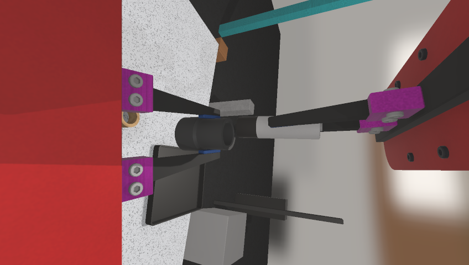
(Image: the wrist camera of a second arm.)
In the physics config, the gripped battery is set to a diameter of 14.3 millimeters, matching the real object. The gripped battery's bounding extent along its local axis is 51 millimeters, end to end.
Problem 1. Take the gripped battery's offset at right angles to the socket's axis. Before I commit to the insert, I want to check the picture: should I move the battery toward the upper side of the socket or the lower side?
Move it toward the lower side in the picture.

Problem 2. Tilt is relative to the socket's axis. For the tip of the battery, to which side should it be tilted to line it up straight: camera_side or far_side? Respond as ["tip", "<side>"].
["tip", "far_side"]

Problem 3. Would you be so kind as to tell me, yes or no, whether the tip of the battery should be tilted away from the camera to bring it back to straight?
Yes

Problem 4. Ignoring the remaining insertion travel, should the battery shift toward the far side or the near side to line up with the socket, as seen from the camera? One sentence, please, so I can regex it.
It should shift toward the near side.

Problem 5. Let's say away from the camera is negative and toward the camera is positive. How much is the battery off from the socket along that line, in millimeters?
-12.6 mm

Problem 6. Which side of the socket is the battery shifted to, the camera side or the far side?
The far side, 12.6 mm.
